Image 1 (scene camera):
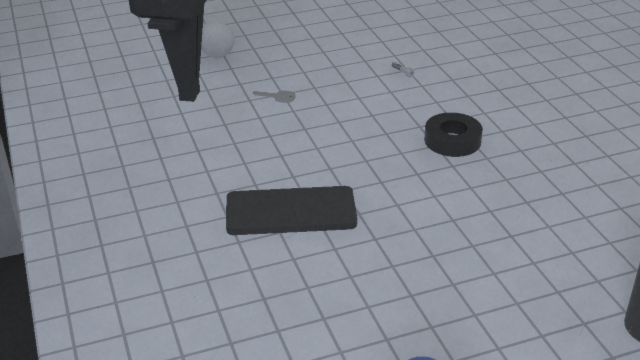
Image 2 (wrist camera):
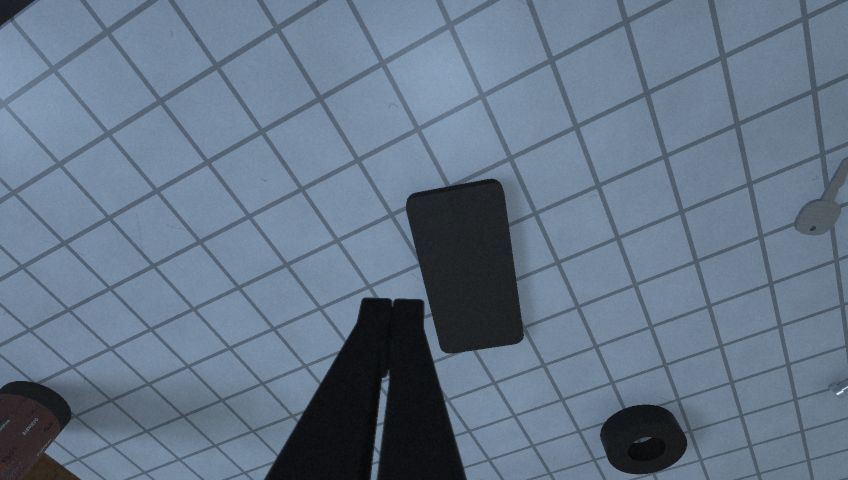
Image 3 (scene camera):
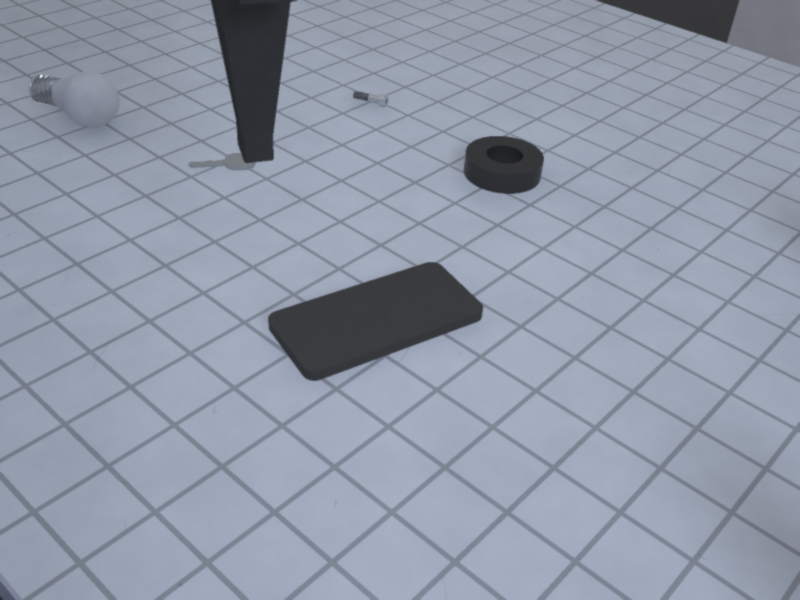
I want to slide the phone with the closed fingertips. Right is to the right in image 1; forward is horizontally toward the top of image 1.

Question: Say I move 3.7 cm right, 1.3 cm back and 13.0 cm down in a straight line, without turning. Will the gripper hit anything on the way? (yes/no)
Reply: no
